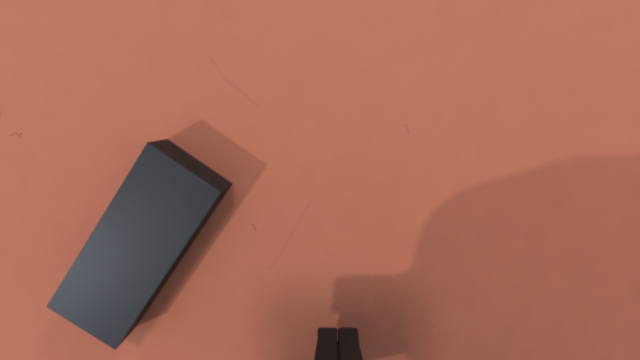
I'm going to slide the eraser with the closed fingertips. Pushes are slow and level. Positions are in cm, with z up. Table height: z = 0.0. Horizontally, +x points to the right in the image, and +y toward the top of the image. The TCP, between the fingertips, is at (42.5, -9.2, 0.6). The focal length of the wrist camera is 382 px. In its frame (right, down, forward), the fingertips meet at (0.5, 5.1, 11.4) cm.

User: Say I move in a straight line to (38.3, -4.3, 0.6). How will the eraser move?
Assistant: It slides, and turns counterclockwise by about 25° (seen from above).

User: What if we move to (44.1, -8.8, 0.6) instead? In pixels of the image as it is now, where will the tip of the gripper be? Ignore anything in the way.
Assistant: (391, 337)
